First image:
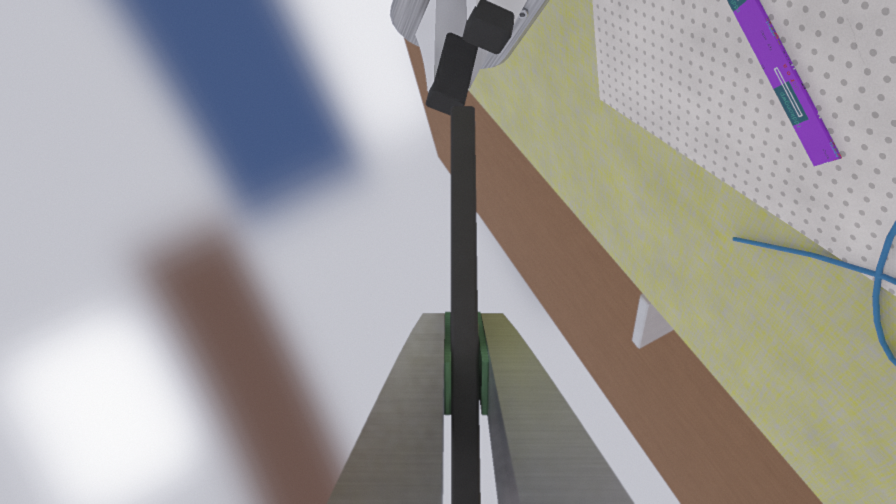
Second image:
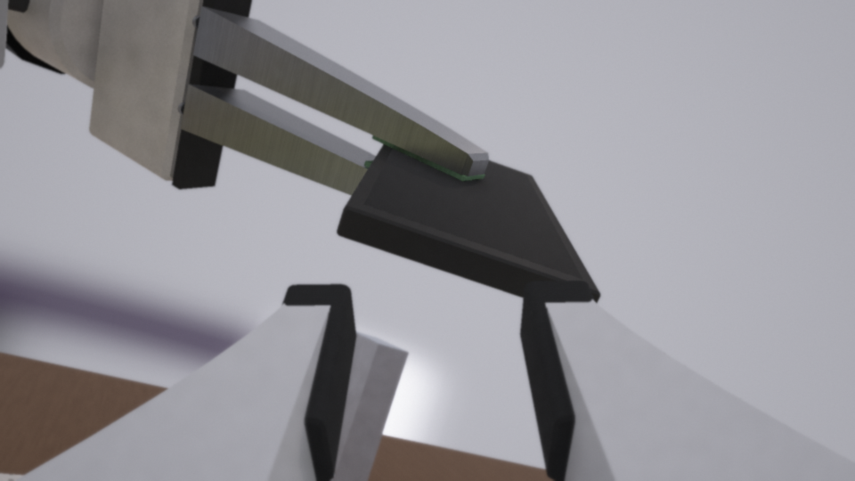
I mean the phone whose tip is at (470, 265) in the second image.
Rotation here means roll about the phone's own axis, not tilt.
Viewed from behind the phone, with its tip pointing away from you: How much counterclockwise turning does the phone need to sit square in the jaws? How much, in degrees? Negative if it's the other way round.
-1.1
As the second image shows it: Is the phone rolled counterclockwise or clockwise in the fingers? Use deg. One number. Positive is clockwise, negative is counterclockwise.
1.1
